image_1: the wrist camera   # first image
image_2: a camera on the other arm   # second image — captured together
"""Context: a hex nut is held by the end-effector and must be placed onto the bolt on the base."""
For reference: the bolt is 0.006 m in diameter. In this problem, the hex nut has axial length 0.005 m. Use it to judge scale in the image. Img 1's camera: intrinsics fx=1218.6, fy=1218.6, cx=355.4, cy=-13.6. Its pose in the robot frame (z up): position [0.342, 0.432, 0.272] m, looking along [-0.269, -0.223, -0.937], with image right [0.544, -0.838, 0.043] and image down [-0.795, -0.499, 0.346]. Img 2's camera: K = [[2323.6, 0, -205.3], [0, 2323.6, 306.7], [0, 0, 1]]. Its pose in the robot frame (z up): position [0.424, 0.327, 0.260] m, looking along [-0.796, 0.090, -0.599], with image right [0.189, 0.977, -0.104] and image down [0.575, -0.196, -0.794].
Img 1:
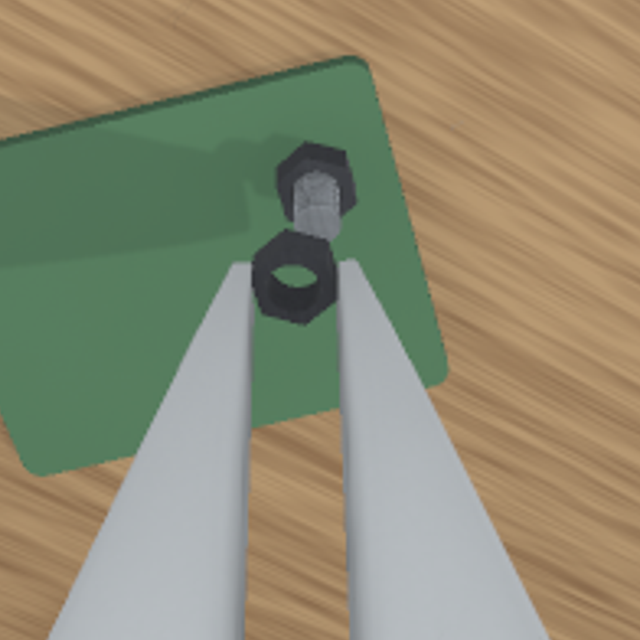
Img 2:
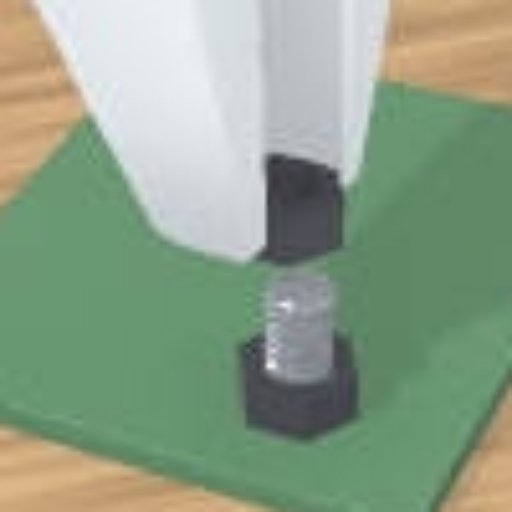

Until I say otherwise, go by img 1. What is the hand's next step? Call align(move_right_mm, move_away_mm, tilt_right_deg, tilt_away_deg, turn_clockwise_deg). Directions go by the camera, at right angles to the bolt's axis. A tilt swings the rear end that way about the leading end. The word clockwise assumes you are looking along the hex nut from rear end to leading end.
align(2.6, -4.1, 5, -1, 0)
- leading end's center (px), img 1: [296, 264]
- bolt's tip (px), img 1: [317, 226]
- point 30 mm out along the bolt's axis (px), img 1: [321, 382]
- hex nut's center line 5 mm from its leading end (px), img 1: [293, 288]
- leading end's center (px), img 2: [280, 236]
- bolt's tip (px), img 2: [300, 287]
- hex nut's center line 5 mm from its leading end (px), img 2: [283, 185]
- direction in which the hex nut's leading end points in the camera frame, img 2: [0.06, 0.84, 0.54]
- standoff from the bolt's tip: 2 mm
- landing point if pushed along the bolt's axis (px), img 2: [279, 255]
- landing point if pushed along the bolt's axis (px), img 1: [296, 255]
